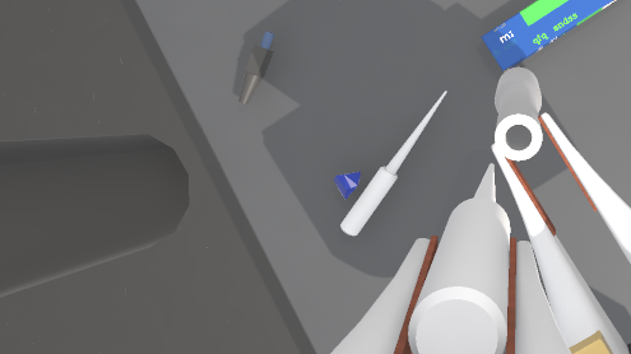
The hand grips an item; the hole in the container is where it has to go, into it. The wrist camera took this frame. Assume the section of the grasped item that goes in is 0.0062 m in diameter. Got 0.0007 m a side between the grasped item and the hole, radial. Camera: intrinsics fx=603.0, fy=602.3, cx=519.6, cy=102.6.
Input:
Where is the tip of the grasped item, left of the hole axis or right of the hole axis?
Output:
left
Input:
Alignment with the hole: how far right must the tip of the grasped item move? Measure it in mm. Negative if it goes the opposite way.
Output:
7.1
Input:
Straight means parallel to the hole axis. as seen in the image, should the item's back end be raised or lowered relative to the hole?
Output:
it should be lowered.
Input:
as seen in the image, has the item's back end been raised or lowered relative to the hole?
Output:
it's been raised.
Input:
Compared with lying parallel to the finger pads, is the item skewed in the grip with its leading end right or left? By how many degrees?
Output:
0 deg
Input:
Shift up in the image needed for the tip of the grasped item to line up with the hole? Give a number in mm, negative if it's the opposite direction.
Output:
5.0
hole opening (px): [518, 137]
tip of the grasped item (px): [491, 165]
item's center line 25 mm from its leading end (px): [487, 187]
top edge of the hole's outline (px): [518, 124]
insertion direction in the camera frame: [0.00, -0.16, 0.99]
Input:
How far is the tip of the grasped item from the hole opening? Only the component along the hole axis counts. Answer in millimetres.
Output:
Can't tell exactly when looking along the axis: roughly 8 to 26 mm. A side view would help.
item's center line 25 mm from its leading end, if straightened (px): [486, 195]
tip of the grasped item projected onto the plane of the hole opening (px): [493, 154]
